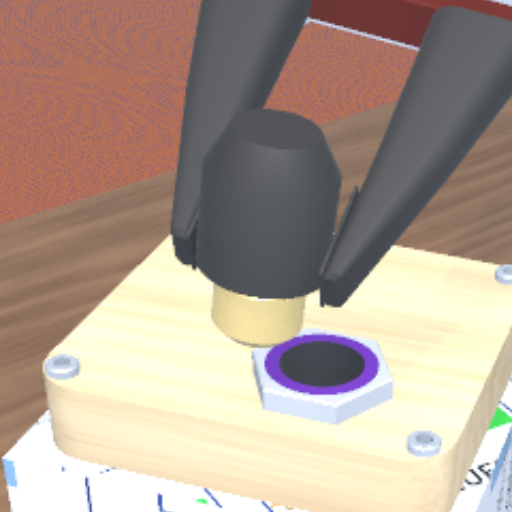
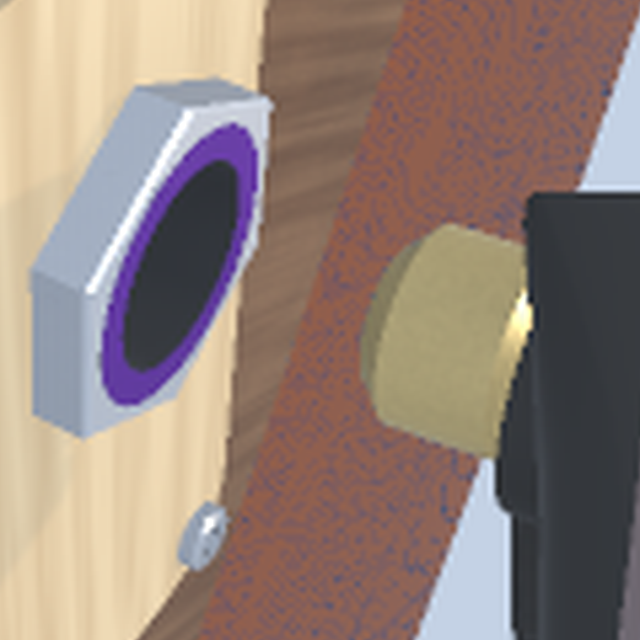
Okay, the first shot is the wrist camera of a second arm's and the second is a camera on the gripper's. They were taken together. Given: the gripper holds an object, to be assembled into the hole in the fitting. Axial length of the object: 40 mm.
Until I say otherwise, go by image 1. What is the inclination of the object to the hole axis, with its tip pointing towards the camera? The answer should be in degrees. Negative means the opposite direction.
-2
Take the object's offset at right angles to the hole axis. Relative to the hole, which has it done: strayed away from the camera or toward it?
toward
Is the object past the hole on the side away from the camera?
No
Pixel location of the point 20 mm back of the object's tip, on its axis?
(266, 234)
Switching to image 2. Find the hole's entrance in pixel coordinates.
(182, 266)
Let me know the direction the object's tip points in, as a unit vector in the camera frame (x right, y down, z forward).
[-0.90, -0.24, 0.36]
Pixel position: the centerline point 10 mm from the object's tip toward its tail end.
(509, 353)
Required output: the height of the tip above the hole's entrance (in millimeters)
12.3
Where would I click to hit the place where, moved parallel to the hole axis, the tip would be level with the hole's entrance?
(255, 258)
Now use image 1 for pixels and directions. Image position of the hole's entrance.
(322, 363)
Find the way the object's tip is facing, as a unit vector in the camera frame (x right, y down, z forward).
[-0.19, 0.76, 0.62]
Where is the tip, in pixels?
(255, 330)
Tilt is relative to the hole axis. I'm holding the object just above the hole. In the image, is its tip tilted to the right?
No
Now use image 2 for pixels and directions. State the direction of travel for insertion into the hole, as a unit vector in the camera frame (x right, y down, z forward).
[-0.90, -0.33, 0.29]
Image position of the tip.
(392, 315)
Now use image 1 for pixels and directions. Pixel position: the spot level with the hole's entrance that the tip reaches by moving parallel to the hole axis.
(257, 386)
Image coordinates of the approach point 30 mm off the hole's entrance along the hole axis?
(323, 224)
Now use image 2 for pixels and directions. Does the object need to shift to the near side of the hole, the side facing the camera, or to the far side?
near
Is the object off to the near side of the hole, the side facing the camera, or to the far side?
far
